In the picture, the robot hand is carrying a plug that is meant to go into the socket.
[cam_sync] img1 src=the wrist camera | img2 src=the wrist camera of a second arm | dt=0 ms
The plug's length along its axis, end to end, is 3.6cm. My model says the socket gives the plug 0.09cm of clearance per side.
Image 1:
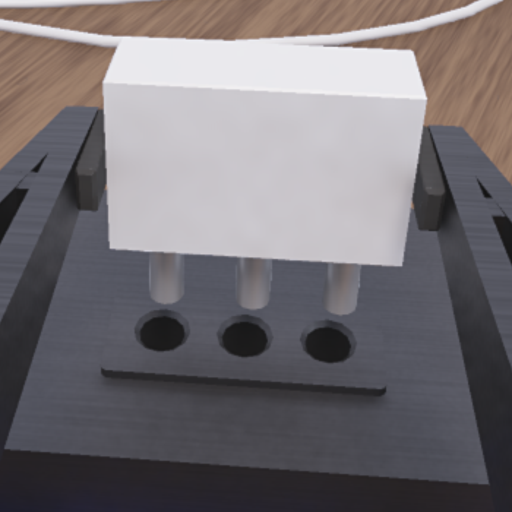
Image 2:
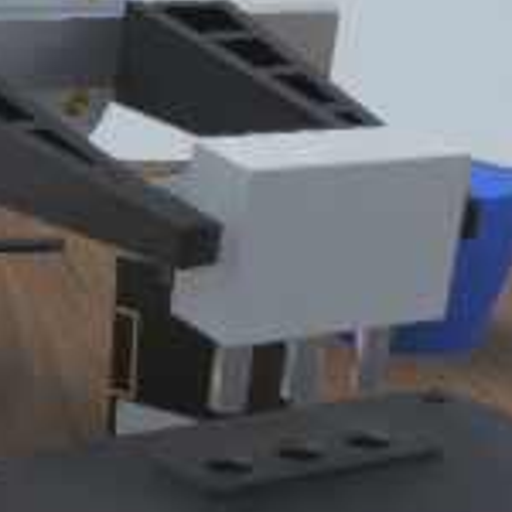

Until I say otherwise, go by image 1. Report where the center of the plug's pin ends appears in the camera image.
x=252, y=298
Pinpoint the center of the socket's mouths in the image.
x=244, y=335
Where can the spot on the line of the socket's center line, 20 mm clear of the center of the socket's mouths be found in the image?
x=250, y=232
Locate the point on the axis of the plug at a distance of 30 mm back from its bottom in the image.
x=262, y=107
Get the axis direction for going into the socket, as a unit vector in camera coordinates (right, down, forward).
[-0.02, 0.82, 0.57]
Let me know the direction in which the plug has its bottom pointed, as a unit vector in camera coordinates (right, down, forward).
[-0.02, 0.88, 0.48]
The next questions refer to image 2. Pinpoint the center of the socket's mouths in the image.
x=299, y=451
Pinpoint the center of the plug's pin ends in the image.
x=297, y=395
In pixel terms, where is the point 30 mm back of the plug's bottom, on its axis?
x=329, y=187
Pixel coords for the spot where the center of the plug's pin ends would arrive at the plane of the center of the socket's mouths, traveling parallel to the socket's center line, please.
x=293, y=451
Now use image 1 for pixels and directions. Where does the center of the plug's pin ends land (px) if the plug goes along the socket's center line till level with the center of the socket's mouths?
x=250, y=337
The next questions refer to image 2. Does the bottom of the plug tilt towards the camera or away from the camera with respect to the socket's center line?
away
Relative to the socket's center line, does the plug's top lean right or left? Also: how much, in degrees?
right, 4 deg
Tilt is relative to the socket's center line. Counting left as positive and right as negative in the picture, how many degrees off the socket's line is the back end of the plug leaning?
-4°
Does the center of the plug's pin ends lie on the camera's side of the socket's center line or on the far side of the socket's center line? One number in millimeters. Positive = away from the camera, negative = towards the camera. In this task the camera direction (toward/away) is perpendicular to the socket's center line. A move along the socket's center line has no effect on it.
0
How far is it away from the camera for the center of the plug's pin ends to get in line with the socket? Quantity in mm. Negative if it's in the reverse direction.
0
